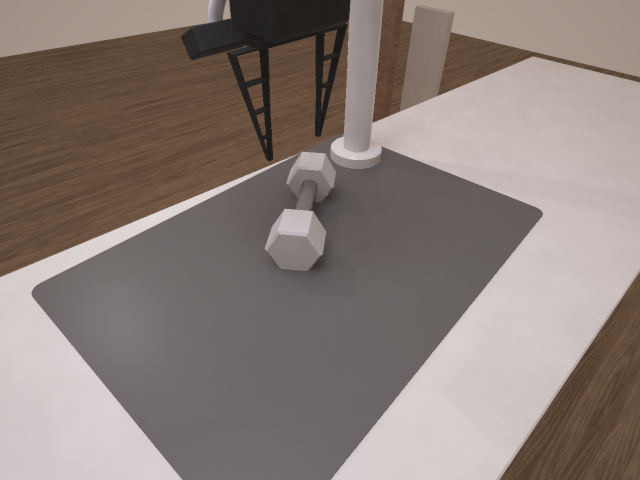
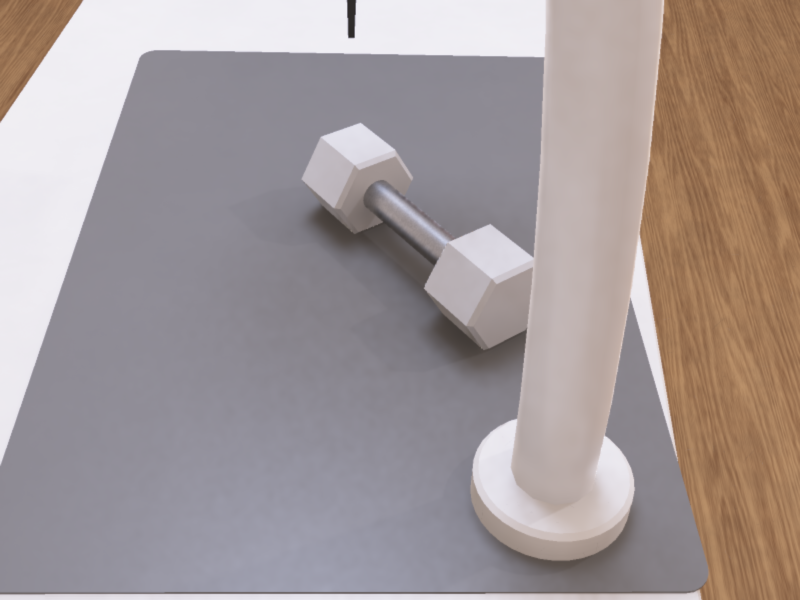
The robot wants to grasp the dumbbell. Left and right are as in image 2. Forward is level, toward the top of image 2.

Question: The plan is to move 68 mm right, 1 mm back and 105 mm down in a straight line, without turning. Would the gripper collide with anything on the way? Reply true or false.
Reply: false
